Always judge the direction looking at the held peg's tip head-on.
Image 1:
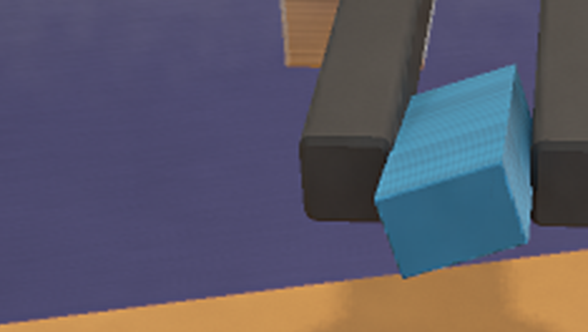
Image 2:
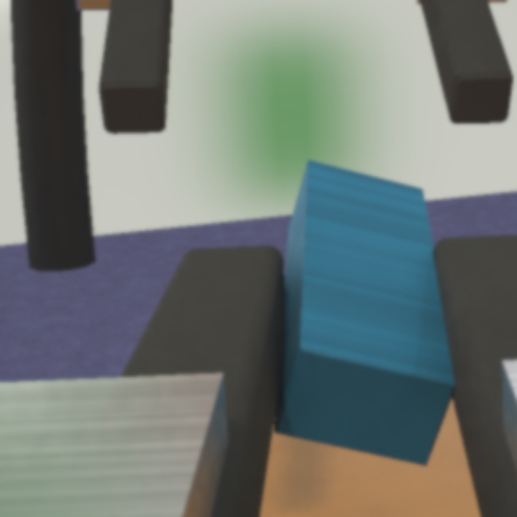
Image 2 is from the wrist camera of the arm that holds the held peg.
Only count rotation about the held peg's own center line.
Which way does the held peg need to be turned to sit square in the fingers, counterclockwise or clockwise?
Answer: clockwise
